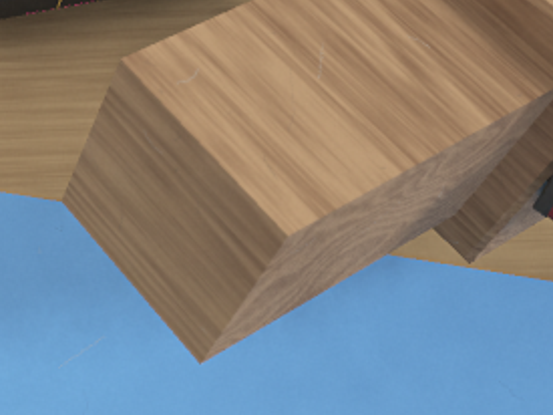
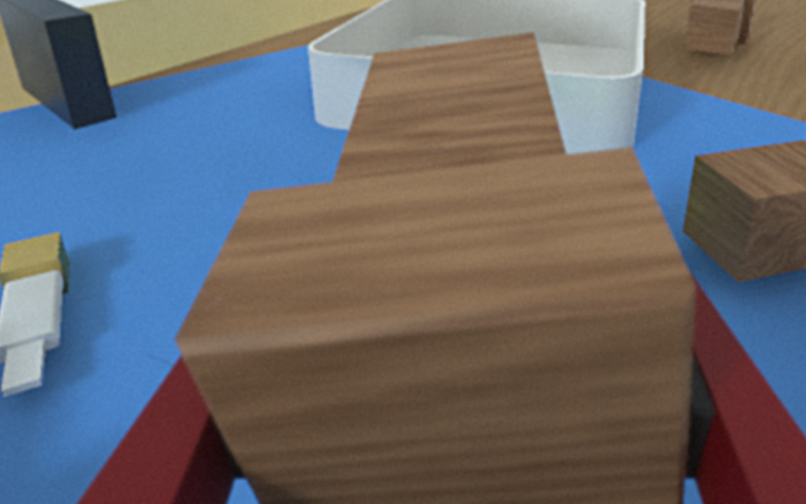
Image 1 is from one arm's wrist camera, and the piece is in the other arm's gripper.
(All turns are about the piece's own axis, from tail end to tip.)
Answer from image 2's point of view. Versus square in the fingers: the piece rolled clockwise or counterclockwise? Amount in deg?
counterclockwise, 8°
